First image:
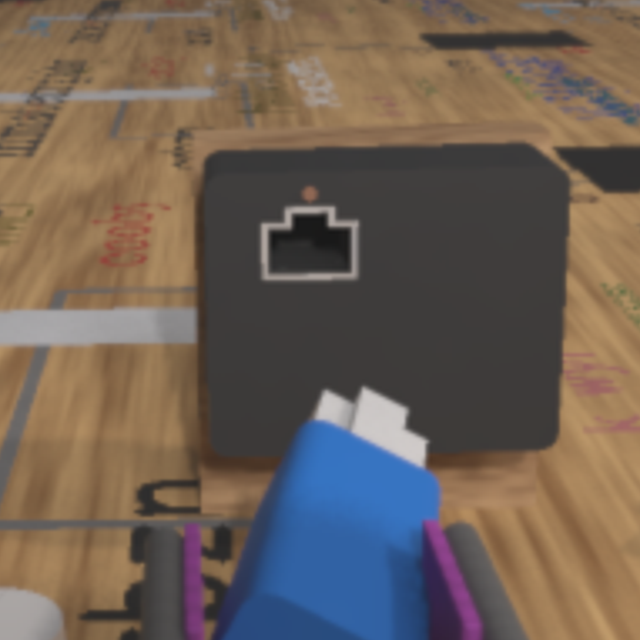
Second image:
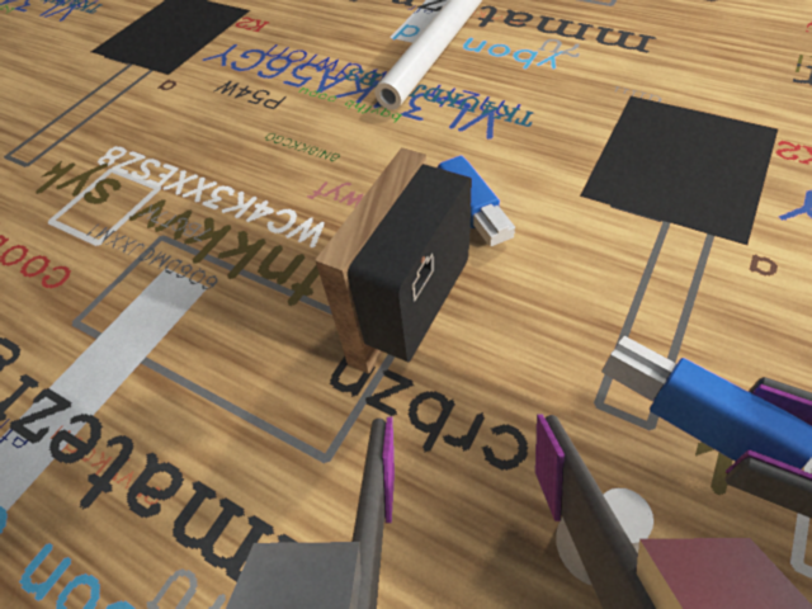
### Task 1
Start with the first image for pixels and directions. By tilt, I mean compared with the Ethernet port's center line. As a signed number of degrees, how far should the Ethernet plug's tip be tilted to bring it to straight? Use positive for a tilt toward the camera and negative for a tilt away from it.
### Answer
+4.3°
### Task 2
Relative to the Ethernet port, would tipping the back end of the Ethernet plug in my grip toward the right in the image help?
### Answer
Yes
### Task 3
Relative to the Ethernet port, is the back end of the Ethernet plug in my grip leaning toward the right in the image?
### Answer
No
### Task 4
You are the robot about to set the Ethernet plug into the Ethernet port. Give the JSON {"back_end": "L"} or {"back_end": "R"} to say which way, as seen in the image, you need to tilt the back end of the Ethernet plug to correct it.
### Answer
{"back_end": "R"}
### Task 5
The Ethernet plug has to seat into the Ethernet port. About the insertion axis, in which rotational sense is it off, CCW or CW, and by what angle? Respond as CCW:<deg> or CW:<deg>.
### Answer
CW:25.4
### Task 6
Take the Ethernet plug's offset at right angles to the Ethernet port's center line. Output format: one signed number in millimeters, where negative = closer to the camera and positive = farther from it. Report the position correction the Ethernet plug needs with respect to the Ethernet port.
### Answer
-4.0
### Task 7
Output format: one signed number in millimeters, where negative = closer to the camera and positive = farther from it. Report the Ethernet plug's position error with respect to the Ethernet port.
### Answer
4.0
